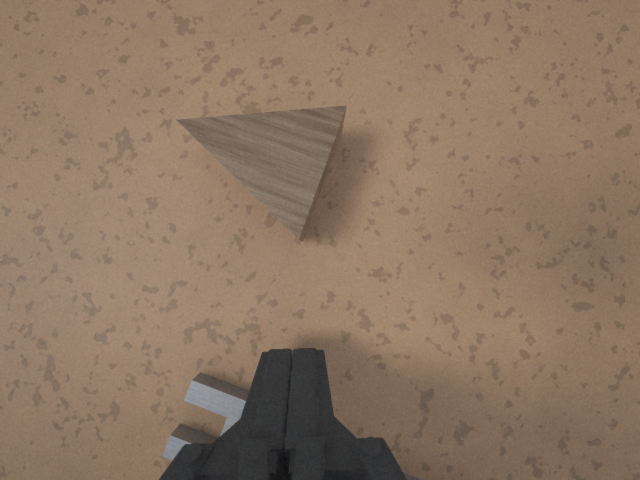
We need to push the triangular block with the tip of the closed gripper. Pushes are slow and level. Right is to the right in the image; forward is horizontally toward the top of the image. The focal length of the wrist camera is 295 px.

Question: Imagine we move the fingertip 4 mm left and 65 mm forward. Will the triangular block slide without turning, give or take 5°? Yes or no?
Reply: No

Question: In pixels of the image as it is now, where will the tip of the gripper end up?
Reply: (283, 188)
